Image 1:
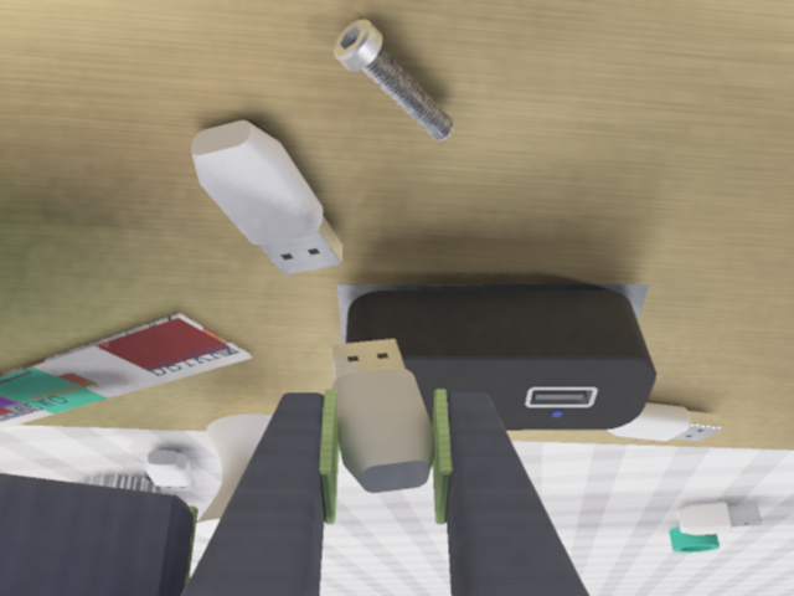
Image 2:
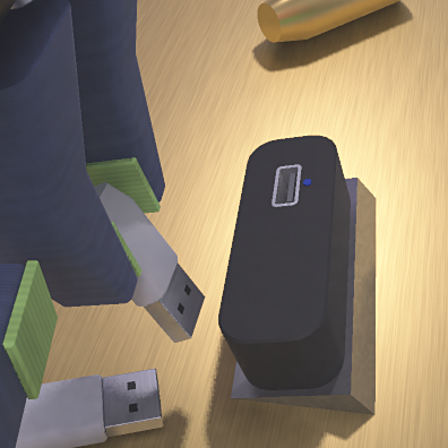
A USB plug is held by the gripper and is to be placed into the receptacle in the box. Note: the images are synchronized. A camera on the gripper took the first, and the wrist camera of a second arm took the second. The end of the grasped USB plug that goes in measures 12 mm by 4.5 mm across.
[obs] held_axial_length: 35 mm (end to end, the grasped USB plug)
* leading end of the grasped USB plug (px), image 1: (364, 351)
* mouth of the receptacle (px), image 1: (561, 397)
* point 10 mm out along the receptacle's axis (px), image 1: (570, 437)
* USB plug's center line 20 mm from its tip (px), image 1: (380, 415)
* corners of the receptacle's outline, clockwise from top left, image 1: (532, 389), (593, 389), (588, 404), (529, 404)
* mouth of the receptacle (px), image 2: (286, 185)
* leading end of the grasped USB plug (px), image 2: (190, 319)
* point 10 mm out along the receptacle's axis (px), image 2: (276, 156)
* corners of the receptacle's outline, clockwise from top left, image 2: (279, 169), (298, 166), (294, 202), (274, 204)
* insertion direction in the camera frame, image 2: [0.26, 0.70, 0.66]
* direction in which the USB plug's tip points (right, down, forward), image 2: [0.50, 0.74, 0.44]
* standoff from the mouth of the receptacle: 3 mm
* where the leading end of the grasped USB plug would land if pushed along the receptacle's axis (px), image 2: (194, 326)
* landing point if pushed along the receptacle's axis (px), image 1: (364, 341)

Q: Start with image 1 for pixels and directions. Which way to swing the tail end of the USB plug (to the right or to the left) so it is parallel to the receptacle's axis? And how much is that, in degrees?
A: left, 11 deg

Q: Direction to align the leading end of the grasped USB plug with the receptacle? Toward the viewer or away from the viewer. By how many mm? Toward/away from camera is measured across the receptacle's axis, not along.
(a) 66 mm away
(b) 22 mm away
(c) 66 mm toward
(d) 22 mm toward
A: b

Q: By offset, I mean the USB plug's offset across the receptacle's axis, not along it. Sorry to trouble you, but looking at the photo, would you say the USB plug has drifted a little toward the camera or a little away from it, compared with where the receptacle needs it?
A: toward

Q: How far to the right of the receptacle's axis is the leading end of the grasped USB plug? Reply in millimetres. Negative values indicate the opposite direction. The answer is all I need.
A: -37

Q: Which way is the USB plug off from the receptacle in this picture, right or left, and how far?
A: Left, 37 mm

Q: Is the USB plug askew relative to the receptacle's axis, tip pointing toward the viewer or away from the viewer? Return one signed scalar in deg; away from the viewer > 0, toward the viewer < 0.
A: 15

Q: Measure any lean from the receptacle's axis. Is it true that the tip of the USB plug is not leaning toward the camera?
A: Yes
